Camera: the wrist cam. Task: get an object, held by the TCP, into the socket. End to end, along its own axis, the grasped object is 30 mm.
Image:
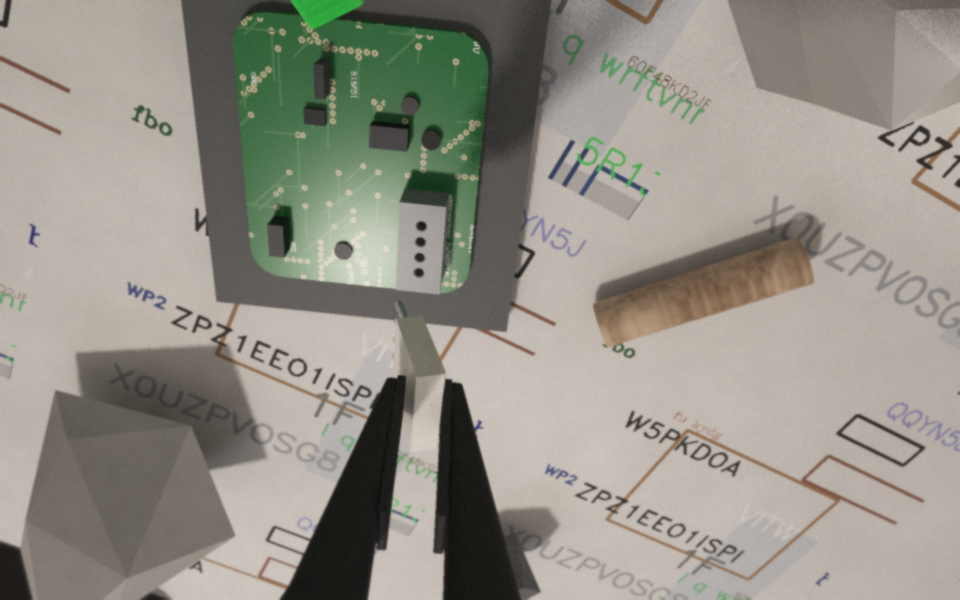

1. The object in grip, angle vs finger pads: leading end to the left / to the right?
Left
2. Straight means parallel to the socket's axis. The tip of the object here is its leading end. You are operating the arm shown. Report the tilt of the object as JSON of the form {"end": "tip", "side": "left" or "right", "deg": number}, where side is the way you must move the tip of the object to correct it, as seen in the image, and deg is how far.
{"end": "tip", "side": "right", "deg": 21}
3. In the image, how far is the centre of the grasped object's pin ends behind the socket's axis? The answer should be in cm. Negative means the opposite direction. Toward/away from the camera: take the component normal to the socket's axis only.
0.11
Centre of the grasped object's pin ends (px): [397, 329]
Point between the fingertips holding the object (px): [423, 395]
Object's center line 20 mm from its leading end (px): [416, 382]
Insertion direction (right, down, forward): [0.05, -0.50, 0.86]
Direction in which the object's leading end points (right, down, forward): [-0.30, -0.55, 0.78]
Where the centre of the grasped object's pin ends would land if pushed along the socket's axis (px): [418, 253]
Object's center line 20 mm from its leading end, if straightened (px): [383, 379]
